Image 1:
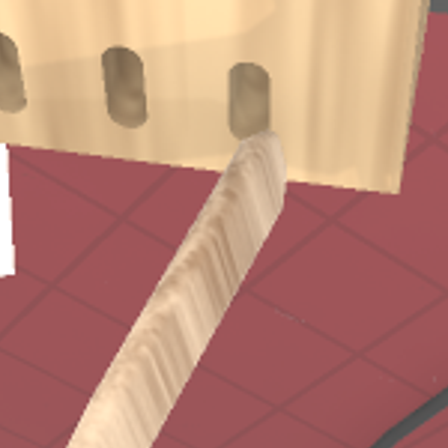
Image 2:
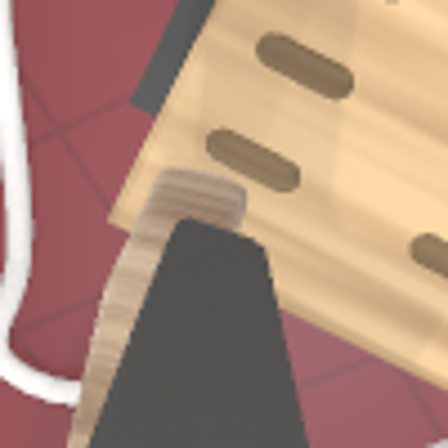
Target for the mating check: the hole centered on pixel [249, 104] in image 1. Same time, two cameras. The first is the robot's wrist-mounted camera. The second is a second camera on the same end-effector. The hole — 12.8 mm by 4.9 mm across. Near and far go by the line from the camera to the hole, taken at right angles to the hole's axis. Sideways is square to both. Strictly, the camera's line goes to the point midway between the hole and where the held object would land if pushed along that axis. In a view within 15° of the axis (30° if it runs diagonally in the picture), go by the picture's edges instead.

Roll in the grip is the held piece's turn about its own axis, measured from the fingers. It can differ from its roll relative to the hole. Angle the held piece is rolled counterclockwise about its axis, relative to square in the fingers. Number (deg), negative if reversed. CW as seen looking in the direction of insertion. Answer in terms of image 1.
+13

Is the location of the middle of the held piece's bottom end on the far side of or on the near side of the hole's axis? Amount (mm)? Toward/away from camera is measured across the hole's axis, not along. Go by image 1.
3 mm to the far side

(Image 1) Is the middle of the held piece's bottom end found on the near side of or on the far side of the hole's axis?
Far side

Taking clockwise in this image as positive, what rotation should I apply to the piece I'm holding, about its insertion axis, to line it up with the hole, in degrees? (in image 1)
+13°

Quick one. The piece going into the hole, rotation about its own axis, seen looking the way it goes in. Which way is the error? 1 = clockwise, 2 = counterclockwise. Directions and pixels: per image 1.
2

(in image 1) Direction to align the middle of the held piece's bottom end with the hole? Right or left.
Left

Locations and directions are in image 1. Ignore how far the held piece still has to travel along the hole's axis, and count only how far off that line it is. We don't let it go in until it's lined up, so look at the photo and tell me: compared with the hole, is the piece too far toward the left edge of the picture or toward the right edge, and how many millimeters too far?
Toward the right edge, 4 mm

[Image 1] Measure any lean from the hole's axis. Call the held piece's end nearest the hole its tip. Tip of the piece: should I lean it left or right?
Left.

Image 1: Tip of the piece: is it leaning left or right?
Right.
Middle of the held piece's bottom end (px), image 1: [275, 153]
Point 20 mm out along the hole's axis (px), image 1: [218, 236]
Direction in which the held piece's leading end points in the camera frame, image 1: [0.39, -0.80, 0.45]
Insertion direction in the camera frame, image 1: [0.16, -0.87, 0.47]
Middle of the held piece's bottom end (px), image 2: [206, 180]
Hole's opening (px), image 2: [253, 160]
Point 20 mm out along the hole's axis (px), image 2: [218, 243]
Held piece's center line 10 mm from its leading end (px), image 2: [196, 205]
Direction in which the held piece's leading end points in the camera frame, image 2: [-0.04, -0.38, 0.92]
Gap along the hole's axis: 3 mm
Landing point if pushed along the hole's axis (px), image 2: [211, 167]
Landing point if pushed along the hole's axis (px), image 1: [279, 133]
